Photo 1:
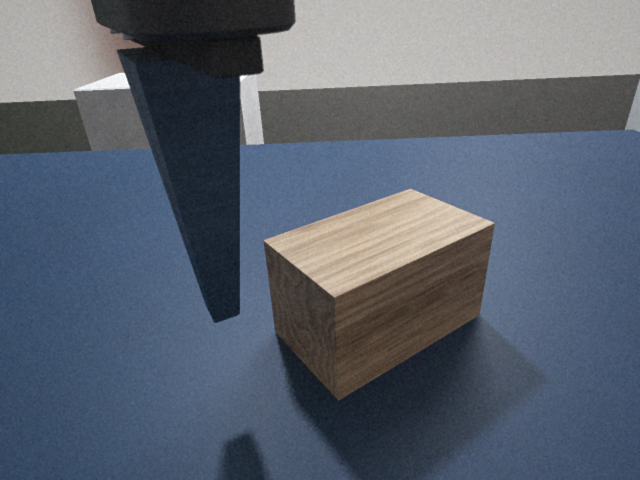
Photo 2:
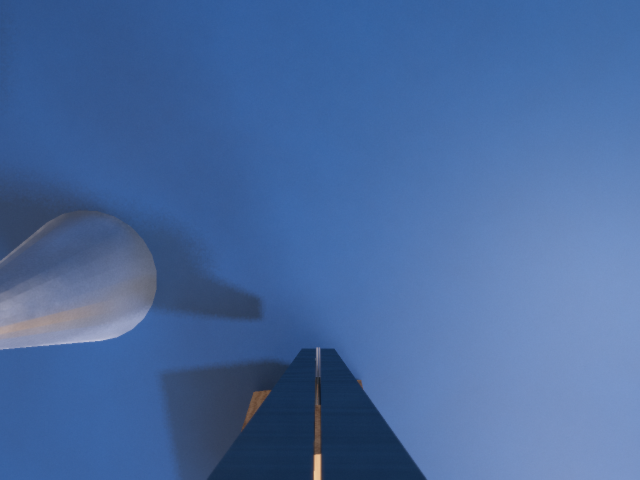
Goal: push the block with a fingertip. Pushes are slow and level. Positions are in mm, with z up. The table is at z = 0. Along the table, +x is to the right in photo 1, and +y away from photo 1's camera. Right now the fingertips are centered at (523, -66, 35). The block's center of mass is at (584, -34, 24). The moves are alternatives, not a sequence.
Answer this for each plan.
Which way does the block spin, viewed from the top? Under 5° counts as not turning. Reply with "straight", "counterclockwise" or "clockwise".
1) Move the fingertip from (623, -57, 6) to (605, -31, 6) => counterclockwise
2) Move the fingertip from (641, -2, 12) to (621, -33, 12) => clockwise
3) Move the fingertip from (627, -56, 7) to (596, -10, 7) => counterclockwise
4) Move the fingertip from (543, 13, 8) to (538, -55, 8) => counterclockwise
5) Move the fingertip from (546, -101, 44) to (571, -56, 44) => straight
